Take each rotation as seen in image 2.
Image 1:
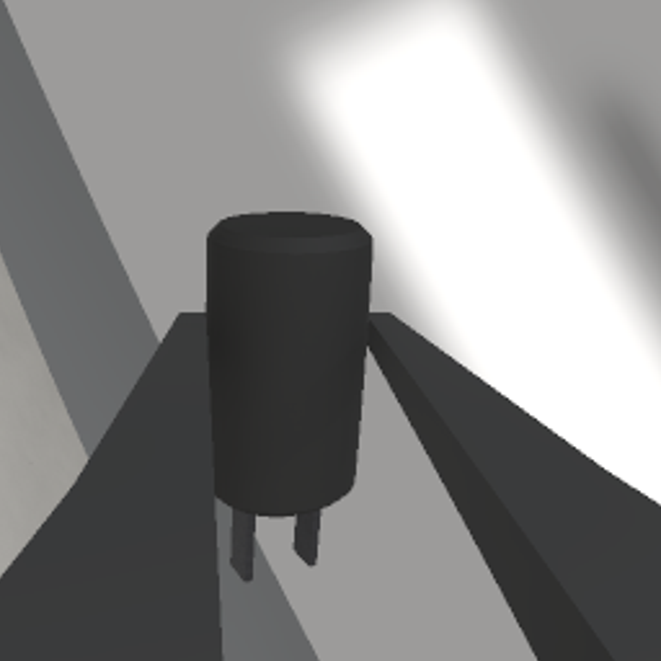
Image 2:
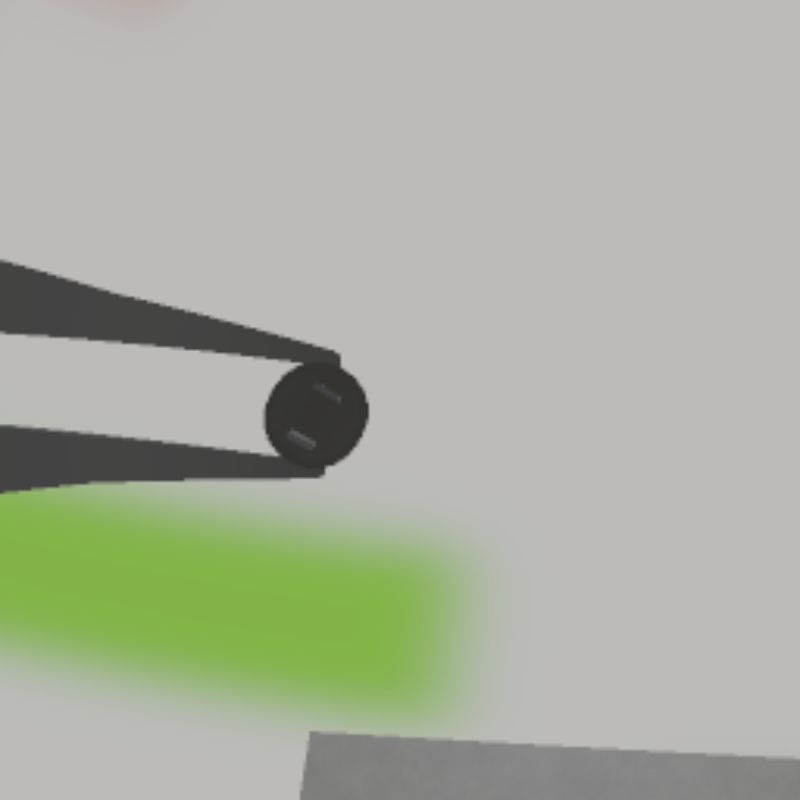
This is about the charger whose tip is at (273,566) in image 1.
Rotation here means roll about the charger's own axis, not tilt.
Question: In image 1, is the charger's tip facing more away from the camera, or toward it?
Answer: Away

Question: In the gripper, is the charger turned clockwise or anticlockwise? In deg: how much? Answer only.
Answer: Clockwise, 21°
